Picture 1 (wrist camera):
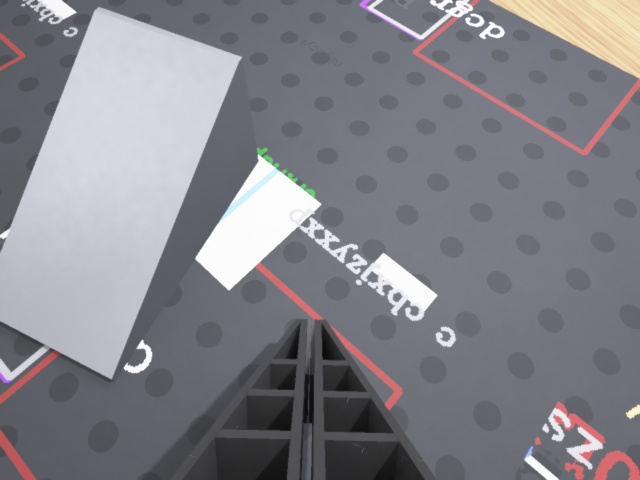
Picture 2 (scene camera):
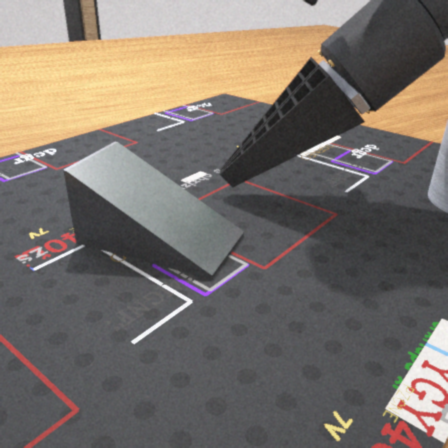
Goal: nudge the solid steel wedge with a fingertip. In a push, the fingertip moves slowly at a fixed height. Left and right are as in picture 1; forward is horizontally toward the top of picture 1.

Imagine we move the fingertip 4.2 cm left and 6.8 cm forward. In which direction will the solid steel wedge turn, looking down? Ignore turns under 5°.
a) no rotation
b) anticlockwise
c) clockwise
b
